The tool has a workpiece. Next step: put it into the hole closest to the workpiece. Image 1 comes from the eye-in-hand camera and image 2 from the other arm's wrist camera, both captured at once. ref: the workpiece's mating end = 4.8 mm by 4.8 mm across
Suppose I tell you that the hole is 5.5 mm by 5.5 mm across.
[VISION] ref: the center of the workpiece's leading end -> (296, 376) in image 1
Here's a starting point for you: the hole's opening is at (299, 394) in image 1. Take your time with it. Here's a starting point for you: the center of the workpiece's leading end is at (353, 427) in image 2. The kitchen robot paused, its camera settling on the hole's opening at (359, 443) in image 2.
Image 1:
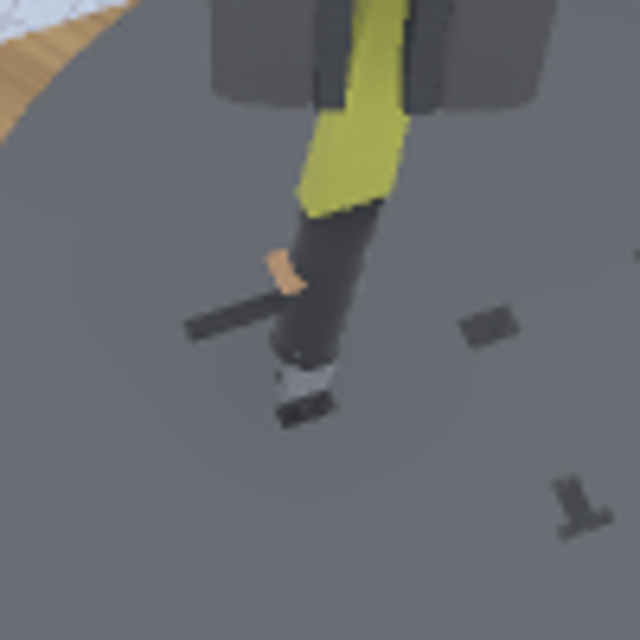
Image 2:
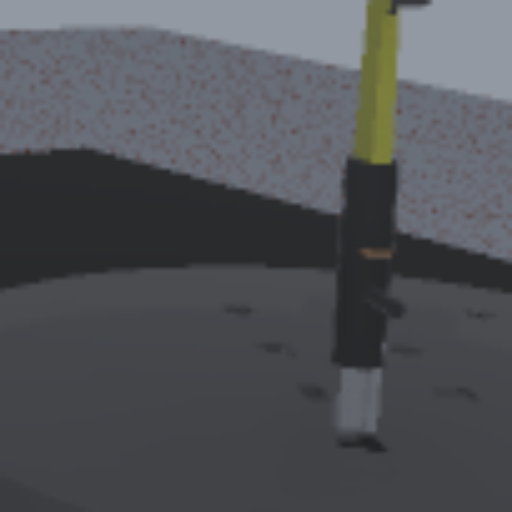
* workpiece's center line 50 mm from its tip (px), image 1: (371, 87)
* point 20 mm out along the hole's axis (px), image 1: (311, 308)
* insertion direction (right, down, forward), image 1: [-0.06, 0.34, 0.94]
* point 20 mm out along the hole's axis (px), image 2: (376, 295)
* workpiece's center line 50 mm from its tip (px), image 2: (381, 36)
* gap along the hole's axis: 2.2 mm
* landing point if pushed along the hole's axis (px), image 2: (351, 443)
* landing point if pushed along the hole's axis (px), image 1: (295, 385)
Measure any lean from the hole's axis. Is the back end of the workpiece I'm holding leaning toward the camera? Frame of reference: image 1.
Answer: No.
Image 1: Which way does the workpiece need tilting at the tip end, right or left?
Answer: Right
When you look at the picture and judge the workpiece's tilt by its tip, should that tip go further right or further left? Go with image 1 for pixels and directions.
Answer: The tip should go further right.
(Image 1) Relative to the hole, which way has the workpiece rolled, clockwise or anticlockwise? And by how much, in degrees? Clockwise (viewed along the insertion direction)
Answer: Can't tell exactly from this view: somewhere between 19.0° clockwise and 14.0° anticlockwise. A closer look or another angle would help.
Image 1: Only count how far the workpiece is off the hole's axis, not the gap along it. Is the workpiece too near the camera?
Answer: No
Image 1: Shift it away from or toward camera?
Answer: Toward
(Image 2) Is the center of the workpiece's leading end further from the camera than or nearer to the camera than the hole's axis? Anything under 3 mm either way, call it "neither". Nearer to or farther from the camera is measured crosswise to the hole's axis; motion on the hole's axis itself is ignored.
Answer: neither
